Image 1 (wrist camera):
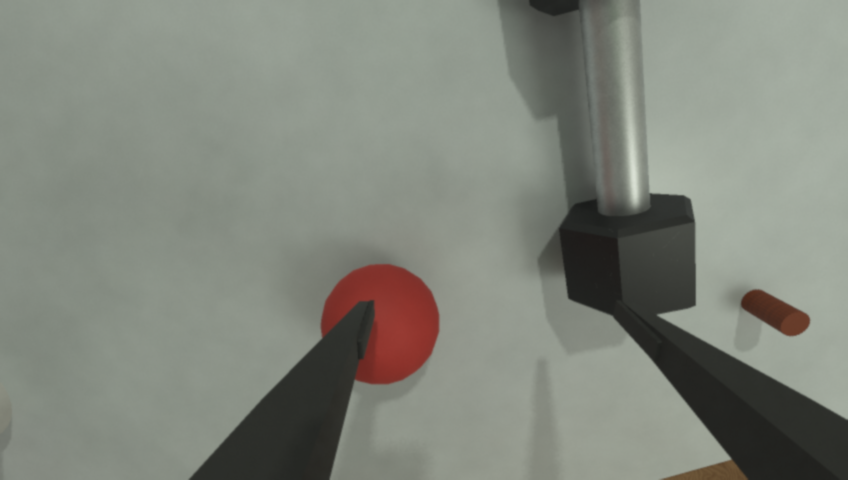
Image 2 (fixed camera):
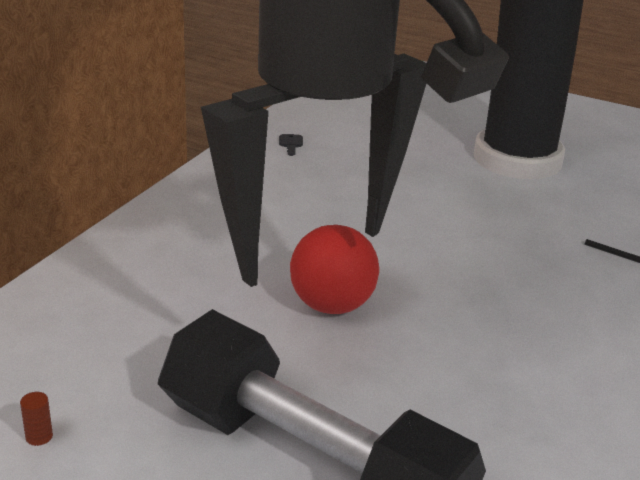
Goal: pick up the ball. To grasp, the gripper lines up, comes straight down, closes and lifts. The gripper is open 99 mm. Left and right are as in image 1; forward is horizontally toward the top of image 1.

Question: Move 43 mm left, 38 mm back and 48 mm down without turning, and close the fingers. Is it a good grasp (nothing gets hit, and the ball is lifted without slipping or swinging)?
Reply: Yes

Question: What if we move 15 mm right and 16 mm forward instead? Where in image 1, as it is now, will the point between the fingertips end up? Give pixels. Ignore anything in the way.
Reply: (534, 273)

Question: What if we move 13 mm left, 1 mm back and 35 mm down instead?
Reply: (457, 275)
